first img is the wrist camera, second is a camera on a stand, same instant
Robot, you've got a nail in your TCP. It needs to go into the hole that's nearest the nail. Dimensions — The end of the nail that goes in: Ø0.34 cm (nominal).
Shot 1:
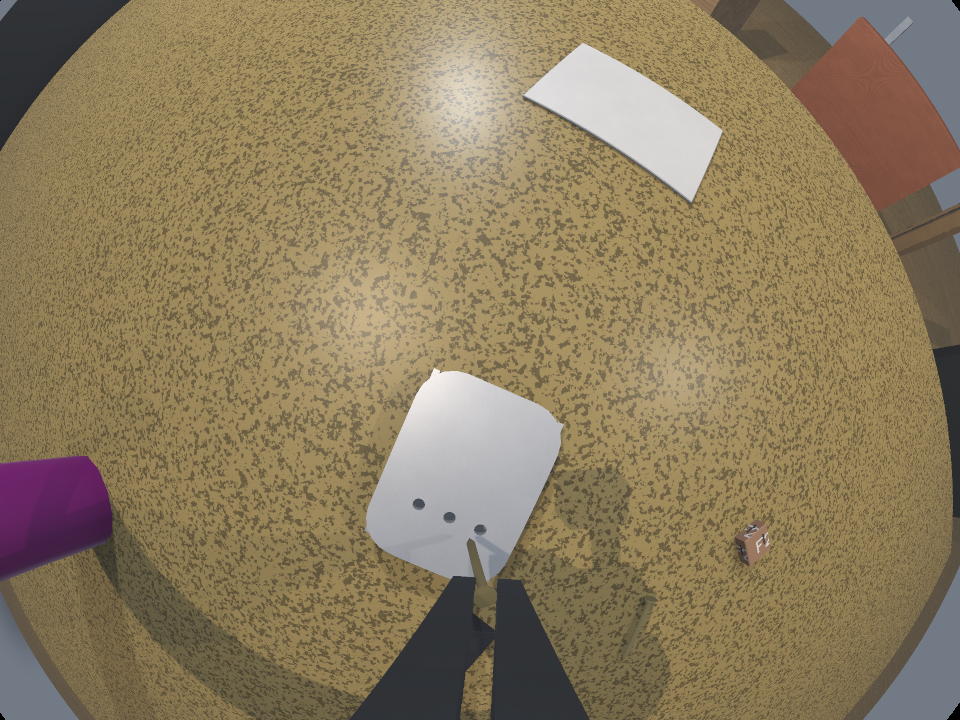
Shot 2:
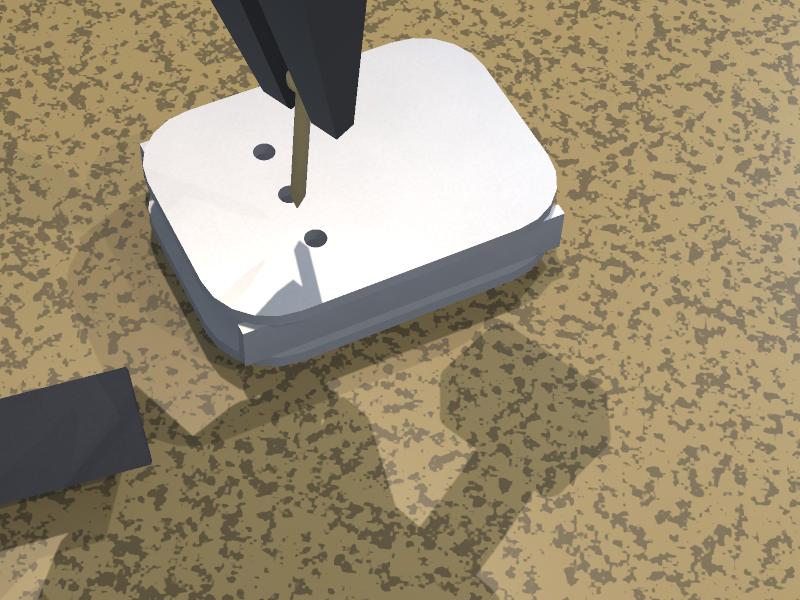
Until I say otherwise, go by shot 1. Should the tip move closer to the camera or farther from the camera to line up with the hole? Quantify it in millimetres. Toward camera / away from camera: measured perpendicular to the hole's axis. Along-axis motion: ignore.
closer, 0.7 mm
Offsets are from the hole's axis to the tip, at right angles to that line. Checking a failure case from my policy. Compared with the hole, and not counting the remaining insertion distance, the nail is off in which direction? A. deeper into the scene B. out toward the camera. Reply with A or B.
A
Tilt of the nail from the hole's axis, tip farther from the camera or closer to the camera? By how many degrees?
closer, 2.3°
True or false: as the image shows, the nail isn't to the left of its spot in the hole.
False
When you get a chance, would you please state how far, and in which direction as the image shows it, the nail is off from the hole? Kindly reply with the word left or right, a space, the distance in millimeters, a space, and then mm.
left 4.6 mm
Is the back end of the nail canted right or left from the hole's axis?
right
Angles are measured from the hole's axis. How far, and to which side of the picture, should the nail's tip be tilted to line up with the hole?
5.6° to the right
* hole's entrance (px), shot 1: [480, 529]
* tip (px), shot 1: [469, 538]
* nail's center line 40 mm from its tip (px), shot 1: [482, 587]
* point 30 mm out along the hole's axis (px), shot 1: [482, 558]
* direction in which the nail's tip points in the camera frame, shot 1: [-0.12, 0.07, 0.99]
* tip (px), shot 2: [297, 206]
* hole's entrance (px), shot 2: [315, 238]
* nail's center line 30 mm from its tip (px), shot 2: [302, 125]
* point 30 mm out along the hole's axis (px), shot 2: [314, 149]
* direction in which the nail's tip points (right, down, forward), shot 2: [-0.08, 0.52, 0.85]
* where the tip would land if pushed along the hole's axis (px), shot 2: [297, 230]
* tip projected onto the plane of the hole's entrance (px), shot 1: [469, 531]
